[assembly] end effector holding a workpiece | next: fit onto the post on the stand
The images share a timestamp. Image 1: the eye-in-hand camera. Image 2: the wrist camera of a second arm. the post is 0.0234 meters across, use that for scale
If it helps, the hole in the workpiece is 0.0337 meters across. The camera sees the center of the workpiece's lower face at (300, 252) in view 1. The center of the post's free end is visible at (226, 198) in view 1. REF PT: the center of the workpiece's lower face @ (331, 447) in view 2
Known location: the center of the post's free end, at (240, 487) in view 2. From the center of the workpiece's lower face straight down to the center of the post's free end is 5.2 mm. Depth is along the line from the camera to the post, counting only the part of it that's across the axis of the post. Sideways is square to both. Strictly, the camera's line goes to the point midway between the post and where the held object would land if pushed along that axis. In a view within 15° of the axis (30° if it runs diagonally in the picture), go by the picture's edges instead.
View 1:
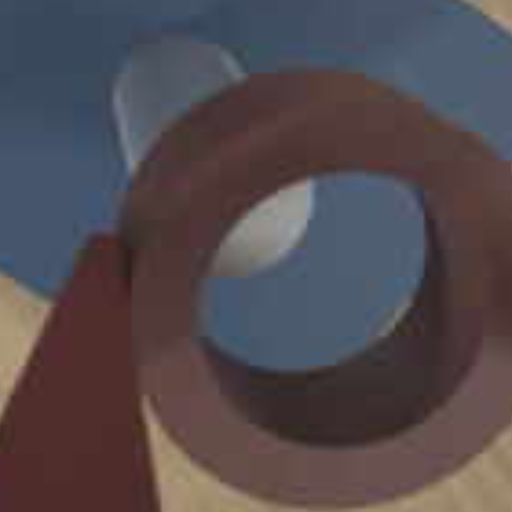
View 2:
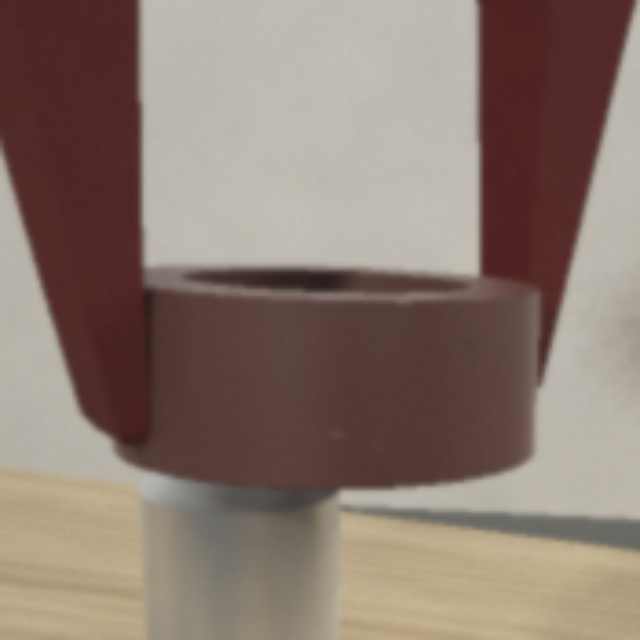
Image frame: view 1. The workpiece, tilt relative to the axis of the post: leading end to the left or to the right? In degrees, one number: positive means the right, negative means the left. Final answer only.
-2
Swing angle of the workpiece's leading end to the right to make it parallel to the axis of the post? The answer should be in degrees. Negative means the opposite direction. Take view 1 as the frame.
+2
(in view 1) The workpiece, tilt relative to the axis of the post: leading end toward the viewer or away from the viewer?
away
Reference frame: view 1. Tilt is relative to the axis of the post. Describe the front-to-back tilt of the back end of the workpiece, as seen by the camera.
Leaning toward the camera
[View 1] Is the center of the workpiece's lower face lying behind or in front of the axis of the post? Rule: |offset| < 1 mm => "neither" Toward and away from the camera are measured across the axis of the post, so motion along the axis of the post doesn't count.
behind
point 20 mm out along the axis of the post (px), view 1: (254, 257)
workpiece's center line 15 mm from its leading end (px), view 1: (332, 297)
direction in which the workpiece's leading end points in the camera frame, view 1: [-0.04, -0.21, 0.98]
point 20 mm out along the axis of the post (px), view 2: (237, 323)
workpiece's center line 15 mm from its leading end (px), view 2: (330, 323)
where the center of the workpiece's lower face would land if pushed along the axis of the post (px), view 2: (331, 488)
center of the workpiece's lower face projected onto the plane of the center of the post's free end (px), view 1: (291, 237)
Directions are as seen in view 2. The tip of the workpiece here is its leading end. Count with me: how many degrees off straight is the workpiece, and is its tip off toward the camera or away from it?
3 degrees, toward the camera.
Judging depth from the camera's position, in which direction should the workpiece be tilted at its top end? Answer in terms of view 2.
Toward the camera's position
